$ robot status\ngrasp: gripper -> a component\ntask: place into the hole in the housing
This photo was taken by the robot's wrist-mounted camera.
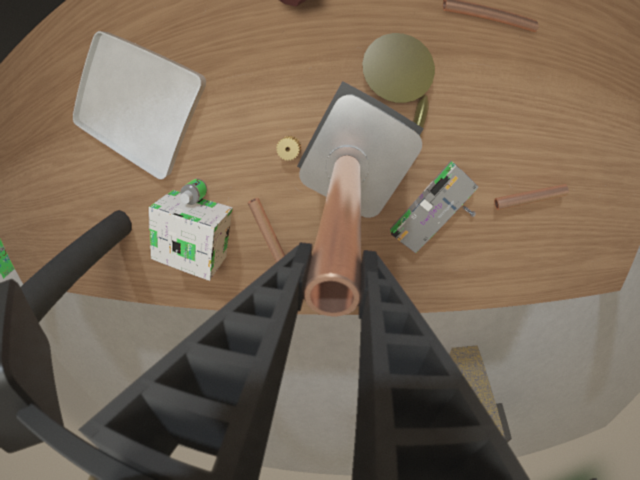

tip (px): (347, 168)
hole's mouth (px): (347, 167)
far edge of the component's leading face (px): (345, 179)
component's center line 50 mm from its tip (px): (344, 193)
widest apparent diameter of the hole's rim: 26 px
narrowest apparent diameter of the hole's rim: 24 px
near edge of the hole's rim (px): (348, 155)
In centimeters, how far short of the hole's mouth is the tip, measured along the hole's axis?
Unclear at this size: roughly 0.00 to 1.20 cm. A closer look would settle it.
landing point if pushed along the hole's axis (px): (347, 165)
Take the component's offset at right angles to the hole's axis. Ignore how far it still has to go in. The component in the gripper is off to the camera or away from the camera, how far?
To the camera, 1.6 mm.
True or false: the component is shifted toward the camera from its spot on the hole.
True
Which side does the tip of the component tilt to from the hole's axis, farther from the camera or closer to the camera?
closer
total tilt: 2°
